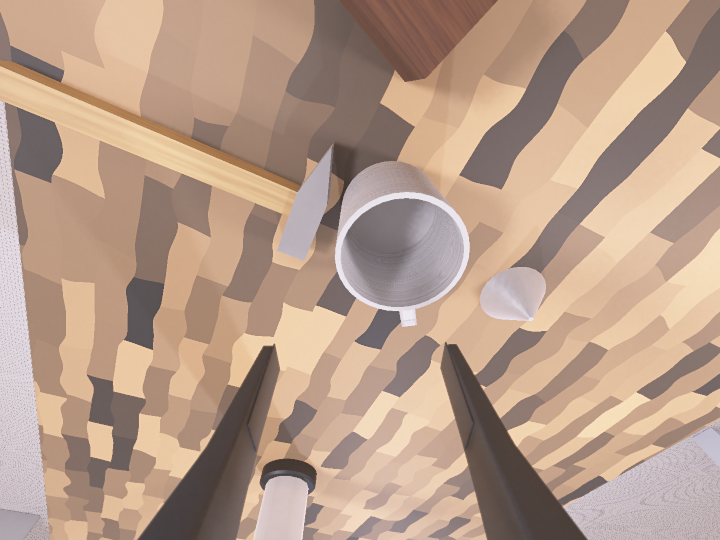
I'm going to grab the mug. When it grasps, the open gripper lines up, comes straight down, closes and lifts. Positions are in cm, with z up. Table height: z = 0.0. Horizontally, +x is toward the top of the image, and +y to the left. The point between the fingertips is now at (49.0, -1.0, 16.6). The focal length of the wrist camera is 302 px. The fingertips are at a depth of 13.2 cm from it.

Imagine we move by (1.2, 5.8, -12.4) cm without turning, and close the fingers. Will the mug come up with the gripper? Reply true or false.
false

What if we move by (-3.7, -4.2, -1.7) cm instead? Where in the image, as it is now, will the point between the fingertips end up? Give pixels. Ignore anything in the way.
(436, 381)

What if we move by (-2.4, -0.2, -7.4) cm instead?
(362, 299)

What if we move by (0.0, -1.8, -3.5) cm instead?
(394, 306)

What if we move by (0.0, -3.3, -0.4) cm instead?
(434, 348)

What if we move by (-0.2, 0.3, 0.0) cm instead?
(352, 358)

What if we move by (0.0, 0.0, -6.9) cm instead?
(359, 273)

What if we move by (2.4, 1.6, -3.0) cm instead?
(327, 272)

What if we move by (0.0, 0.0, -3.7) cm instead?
(360, 304)
